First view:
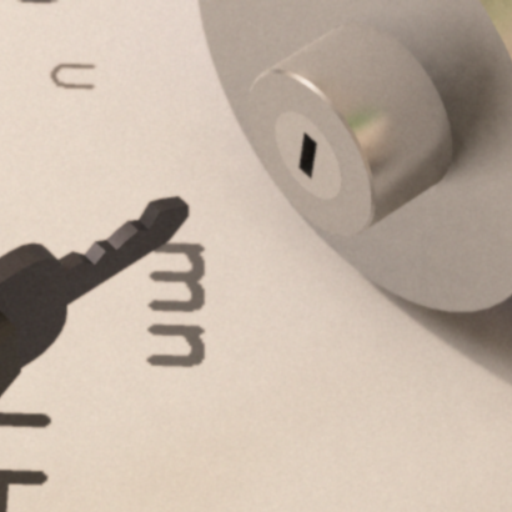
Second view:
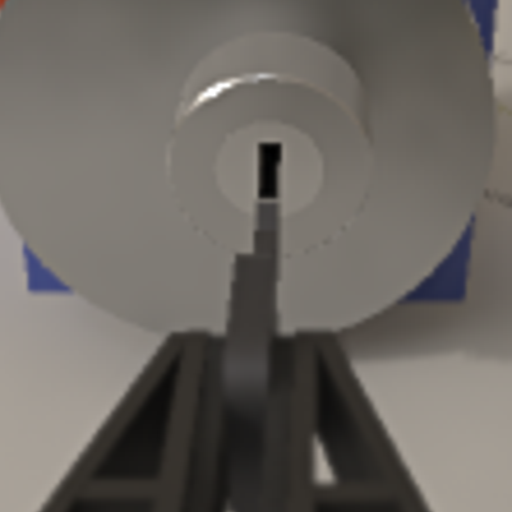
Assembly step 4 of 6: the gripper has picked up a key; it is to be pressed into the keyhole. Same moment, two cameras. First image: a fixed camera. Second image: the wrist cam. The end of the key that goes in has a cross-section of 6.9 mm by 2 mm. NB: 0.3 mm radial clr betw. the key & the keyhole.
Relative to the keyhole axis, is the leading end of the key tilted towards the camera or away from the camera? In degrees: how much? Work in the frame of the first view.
0°
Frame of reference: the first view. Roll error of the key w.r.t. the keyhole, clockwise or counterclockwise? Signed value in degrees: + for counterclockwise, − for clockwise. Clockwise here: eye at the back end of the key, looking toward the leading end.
2
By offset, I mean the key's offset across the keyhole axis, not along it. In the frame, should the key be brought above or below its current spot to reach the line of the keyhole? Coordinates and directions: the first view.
Below
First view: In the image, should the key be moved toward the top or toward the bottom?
Bottom
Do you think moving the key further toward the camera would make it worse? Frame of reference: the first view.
Yes
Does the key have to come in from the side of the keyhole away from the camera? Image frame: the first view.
No
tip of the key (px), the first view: (183, 206)
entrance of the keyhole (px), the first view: (308, 155)
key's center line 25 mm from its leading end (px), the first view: (20, 308)
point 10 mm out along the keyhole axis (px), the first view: (249, 192)
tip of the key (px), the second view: (269, 209)
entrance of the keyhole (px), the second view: (269, 170)
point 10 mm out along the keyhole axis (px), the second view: (265, 213)
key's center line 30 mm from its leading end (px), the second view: (254, 402)
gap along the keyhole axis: 22.1 mm
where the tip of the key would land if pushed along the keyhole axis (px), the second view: (277, 113)
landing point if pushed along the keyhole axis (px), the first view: (318, 121)
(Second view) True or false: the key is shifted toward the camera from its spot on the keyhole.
True
